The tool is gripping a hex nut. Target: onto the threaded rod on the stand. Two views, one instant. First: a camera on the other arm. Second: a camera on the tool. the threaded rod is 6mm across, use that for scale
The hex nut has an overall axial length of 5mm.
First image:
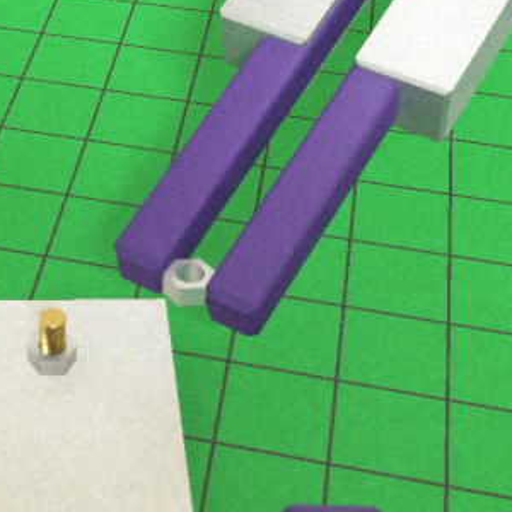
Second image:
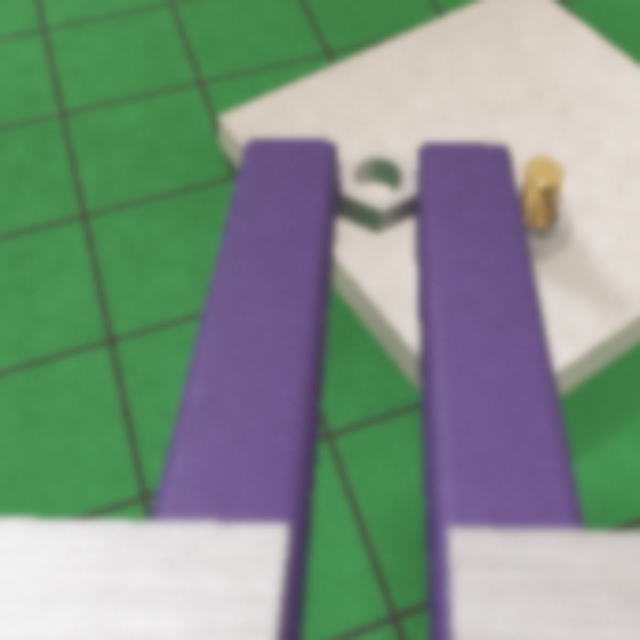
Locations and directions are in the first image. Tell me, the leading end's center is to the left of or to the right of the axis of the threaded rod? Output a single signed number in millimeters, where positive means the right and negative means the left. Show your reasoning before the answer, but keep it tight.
Leading end at (188, 292), threaded rod at (52, 316)
Gap along the axis ≈ 9.2 mm
Pushed straight on, it lands at (185, 322)
Its miss has a component of 132.6 px to the right
Scale that way ≈ 4.6 px/mm
Offset = 132.6 / 4.6 = 28.8 mm
Answer: 28.8
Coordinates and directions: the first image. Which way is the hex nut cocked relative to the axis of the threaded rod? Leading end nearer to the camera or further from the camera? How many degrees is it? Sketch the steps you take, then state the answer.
If it were straight, the hex nut would be seen about 46° from end-on
It's seen about 50° from end-on
Its top leans 50 - 46 = 4° further from the camera, so its leading end points nearer to the camera
Answer: nearer, 4°
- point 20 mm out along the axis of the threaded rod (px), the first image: (54, 248)
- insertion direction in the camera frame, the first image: [0.00, 0.73, 0.69]
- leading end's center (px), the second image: (375, 201)
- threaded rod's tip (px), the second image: (544, 169)
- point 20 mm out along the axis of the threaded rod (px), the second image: (558, 66)
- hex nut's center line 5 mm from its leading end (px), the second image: (378, 176)
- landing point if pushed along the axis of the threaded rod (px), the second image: (373, 248)
